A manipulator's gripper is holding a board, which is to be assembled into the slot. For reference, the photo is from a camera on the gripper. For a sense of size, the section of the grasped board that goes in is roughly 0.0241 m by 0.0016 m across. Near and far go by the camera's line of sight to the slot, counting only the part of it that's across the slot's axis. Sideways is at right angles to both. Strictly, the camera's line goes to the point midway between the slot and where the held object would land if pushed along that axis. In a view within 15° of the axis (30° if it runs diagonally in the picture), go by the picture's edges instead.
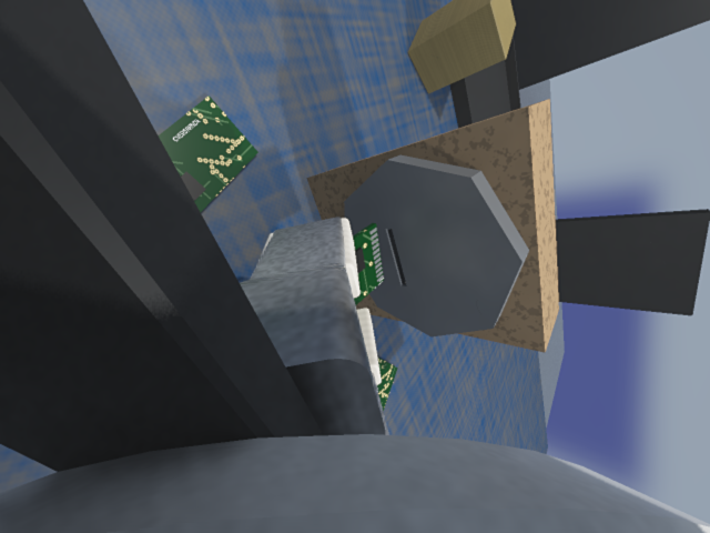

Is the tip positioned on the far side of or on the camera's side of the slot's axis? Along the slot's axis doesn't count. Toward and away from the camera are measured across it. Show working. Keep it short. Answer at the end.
Tip at [378, 252], slot at [396, 258]
Gap along the axis ≈ 8.9 mm
Pushed straight in, it lands at [392, 243]
Its miss has a component of 6.1 px towards the camera
Scale that way ≈ 1.89 px/mm
Offset = 6.1 / 1.89 = 3.2 mm
So: camera's side

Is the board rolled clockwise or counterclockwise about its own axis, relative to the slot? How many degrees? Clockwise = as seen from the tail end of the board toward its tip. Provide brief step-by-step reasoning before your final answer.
Across its tip, its midline runs from [374, 222] to [382, 279]
Matched to the slot, that would run from [368, 222] to [388, 280]
So it's rolled about 13° clockwise
So: 13° clockwise

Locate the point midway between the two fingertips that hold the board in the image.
[326, 285]

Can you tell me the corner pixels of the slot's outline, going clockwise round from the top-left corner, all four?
[386, 229], [390, 229], [405, 285], [401, 285]

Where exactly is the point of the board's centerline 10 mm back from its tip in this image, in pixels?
[361, 266]

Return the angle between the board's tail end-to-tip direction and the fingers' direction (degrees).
44

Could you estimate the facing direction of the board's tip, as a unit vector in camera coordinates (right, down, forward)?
[0.64, -0.50, 0.58]

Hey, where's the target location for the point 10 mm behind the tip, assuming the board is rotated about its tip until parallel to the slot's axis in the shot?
[361, 265]
